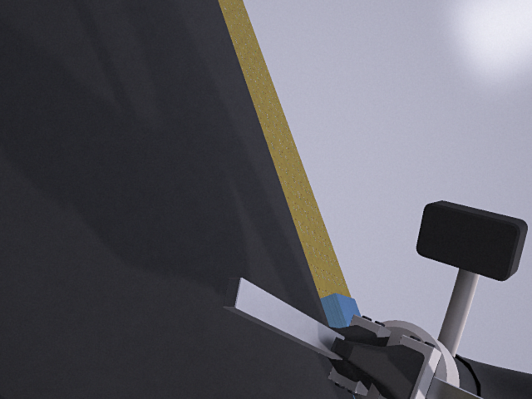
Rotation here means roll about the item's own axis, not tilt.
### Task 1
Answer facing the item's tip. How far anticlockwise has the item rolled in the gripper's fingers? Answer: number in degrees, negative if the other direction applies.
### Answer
19
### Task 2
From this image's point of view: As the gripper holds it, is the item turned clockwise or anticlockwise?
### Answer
anticlockwise
